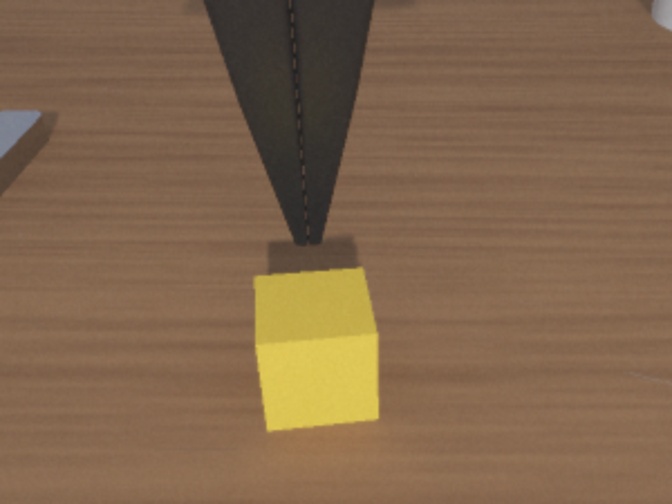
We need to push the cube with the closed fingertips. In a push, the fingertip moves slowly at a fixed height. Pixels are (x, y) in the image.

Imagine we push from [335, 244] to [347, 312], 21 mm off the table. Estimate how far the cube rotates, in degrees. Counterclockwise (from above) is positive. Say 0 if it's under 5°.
-29
